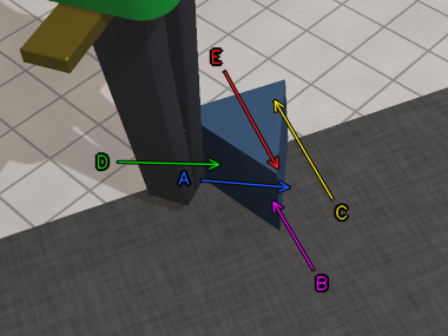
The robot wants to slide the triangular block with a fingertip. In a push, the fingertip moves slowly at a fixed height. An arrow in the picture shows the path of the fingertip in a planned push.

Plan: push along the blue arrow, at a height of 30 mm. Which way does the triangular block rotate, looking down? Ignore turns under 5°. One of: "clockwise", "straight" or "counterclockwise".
counterclockwise
